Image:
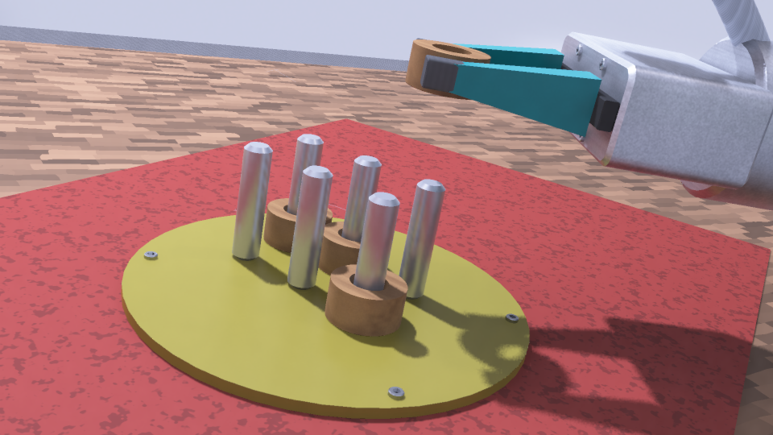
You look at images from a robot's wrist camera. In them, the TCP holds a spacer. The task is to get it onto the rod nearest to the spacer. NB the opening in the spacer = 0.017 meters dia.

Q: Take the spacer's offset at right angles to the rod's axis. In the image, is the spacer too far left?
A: Yes
